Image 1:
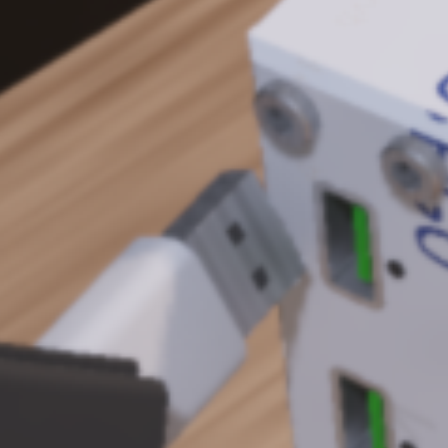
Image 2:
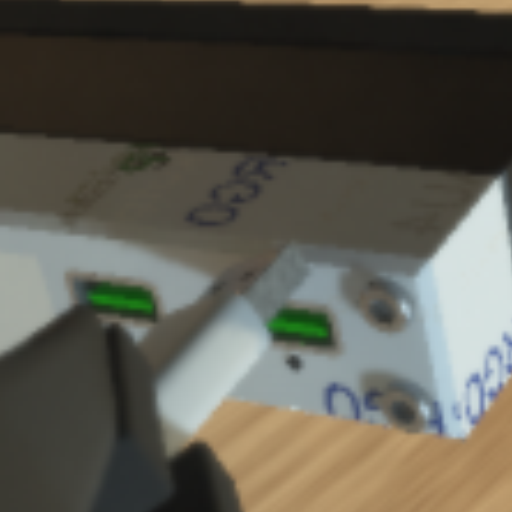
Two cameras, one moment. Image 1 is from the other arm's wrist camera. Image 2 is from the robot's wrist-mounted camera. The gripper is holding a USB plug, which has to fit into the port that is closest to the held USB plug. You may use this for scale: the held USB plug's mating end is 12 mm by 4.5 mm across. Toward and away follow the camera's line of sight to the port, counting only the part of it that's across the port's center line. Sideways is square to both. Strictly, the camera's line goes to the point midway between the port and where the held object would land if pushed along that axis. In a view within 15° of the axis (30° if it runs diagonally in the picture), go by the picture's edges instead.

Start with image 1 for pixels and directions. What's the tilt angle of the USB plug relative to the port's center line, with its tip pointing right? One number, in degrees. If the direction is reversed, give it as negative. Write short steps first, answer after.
Tip at [265, 219]
10 mm back along its center line: [205, 284]
If it were straight, that would be at [202, 283]
The difference has a component of 2.2 px right
At about 10.75 px/mm, that's 2.2 / 10.75 = 0.2 mm
Its rear end leans asin(0.2 / 10) = 1° that way, so its tip points left
Answer: -1

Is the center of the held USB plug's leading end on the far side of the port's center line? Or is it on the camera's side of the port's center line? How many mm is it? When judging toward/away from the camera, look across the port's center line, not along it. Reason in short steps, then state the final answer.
Image 1: tip at [265, 219], port at [348, 246]
Image 2: tip at [268, 270], port at [286, 324]
Let g be the gap along the axis, d the offset away from image 1's camera, and s the offset to the right in image 1
s ≈ -7.5 mm
In image 1 it looks 3.5 mm out along the axis: 0.83 g + 0.56 d + 0.01 s = 3.5
In image 2 it looks -5.8 mm across the axis (right is positive): -0.98 d + 0.21 s = -5.8
Solving: g = 1.4 mm, d = 4.3 mm
Answer: Far side, 4.3 mm

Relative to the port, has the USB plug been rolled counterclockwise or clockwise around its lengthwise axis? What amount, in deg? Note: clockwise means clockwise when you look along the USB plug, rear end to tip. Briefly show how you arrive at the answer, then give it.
Across its tip, its midline runs from [237, 168] to [293, 268]
Matched to the port, that would run from [260, 173] to [270, 263]
So it's rolled about 27° counterclockwise
Answer: Counterclockwise, 27 degrees

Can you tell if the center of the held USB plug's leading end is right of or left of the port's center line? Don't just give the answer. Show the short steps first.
Tip at [265, 219], port at [348, 246]
Gap along the axis ≈ 1.4 mm
Pushed straight in, it lands at [274, 210]
Its miss has a component of 78.9 px left
Scale that way ≈ 10.58 px/mm
Offset = 78.9 / 10.58 = 7.5 mm
Answer: Left

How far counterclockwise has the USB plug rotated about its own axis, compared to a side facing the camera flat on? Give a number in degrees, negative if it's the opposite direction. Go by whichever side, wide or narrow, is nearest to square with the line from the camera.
-31

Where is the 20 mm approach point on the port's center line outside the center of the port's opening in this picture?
[223, 380]

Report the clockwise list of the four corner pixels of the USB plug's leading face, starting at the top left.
[221, 168], [254, 168], [309, 268], [276, 268]

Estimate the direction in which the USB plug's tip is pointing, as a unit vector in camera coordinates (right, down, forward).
[0.55, -0.58, 0.60]

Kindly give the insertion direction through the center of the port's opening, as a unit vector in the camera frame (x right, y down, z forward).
[0.57, -0.57, 0.58]

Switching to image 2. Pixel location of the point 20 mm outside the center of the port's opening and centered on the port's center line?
[198, 422]

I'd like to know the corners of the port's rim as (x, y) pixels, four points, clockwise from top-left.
[237, 299], [328, 312], [337, 349], [246, 336]

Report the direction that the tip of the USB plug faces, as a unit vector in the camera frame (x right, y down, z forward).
[0.56, -0.58, 0.59]

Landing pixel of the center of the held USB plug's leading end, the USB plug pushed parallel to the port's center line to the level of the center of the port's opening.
[274, 263]
